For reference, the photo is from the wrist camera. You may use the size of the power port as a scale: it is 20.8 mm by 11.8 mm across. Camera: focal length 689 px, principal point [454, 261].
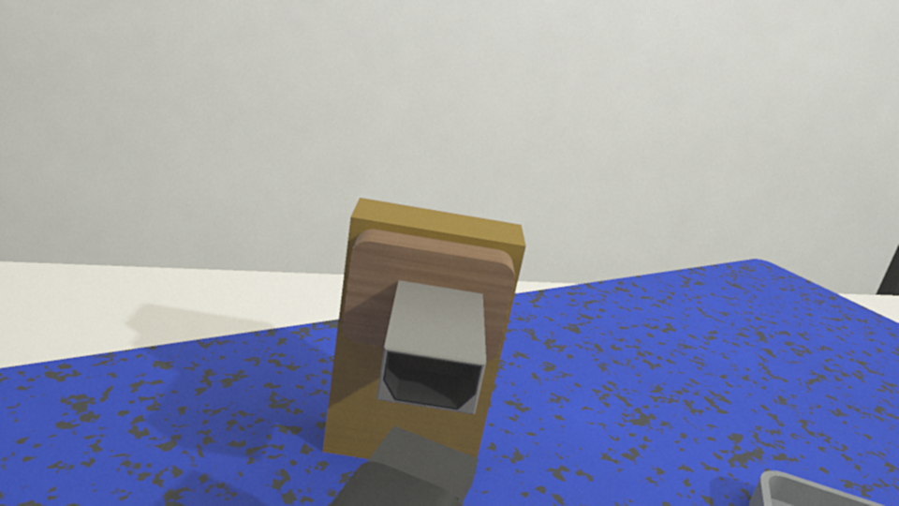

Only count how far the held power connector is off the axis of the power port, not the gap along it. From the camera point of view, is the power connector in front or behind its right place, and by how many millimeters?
Behind, 14.1 mm
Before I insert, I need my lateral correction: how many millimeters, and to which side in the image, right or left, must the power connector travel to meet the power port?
1.7 mm, left
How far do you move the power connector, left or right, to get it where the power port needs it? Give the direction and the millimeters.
1.7 mm left
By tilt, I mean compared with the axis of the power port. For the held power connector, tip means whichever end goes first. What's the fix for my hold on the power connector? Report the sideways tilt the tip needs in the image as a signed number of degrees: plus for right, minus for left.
-19°
